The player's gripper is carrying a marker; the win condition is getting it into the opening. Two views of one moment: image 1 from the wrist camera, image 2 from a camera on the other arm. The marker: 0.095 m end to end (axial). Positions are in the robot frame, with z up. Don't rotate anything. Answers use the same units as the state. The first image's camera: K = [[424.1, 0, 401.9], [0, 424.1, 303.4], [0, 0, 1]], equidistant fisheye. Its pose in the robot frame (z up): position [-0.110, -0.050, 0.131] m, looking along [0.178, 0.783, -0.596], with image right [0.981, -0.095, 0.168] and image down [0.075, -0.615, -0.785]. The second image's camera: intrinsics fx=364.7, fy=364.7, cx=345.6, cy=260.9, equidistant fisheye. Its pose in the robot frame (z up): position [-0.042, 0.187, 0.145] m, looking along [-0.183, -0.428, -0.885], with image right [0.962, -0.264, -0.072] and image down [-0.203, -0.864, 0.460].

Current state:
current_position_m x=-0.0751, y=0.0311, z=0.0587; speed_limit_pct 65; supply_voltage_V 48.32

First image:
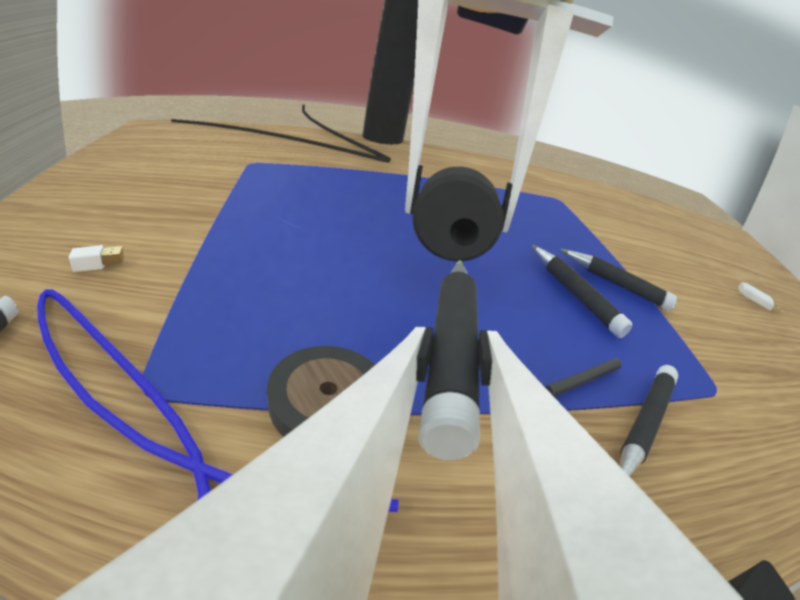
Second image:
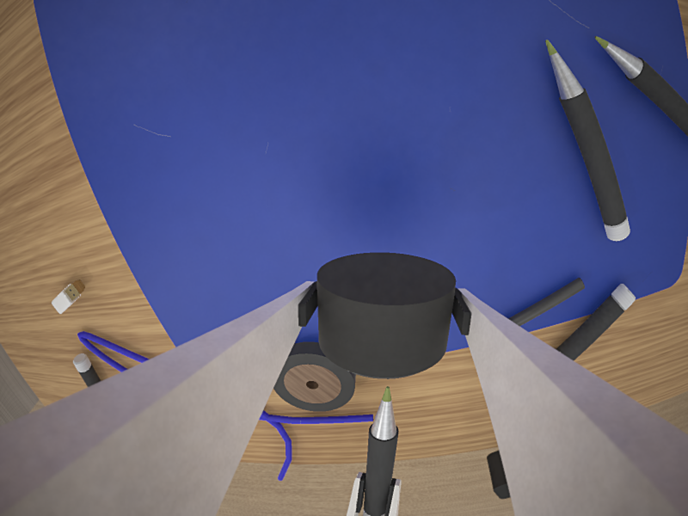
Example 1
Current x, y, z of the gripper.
x=-0.0751, y=0.0311, z=0.0587
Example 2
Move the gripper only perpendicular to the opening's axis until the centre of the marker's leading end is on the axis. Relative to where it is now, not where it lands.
x=0.0009, y=0.0004, z=0.0045
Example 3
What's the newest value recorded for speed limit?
65%
